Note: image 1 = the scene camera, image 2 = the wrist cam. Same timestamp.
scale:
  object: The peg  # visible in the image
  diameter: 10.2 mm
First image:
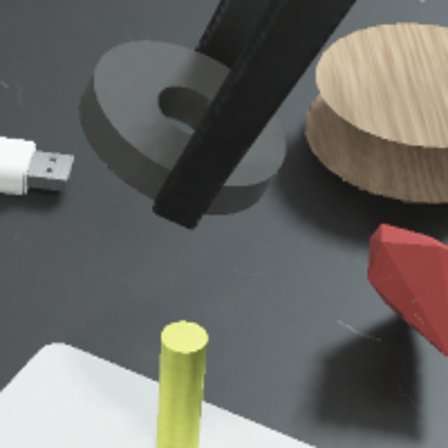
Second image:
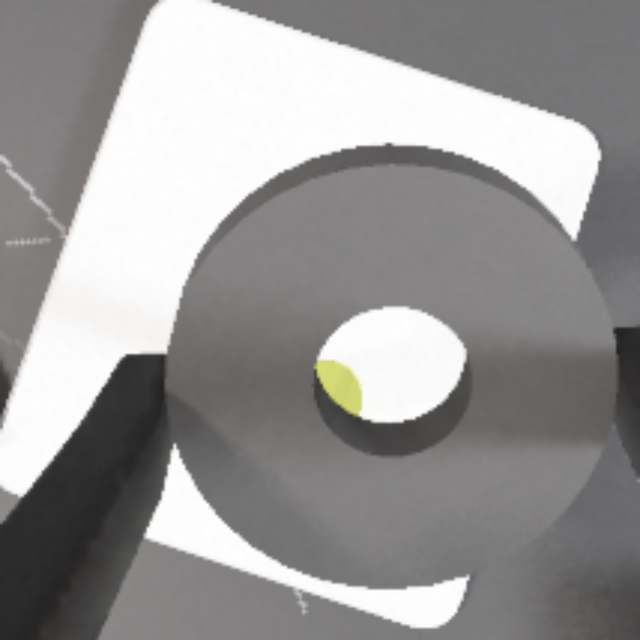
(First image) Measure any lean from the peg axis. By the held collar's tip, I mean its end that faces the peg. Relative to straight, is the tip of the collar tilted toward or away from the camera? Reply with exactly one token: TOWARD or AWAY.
AWAY

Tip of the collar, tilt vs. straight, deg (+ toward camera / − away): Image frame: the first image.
-1.8°

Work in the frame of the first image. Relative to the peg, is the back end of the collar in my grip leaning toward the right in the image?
Yes

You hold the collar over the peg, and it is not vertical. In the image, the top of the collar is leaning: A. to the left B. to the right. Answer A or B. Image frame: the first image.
B

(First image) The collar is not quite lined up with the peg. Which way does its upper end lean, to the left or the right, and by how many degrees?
To the right, 20.9°

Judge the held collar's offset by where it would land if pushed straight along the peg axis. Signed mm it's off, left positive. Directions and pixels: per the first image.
4.7 mm

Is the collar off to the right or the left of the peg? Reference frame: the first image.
It's off to the left.

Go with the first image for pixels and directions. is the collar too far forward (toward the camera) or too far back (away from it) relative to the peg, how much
too far back, 8.6 mm

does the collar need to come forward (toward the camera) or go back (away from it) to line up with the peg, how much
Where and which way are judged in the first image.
forward, 8.6 mm

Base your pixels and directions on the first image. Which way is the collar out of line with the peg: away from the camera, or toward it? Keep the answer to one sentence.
It is out of line away from the camera.
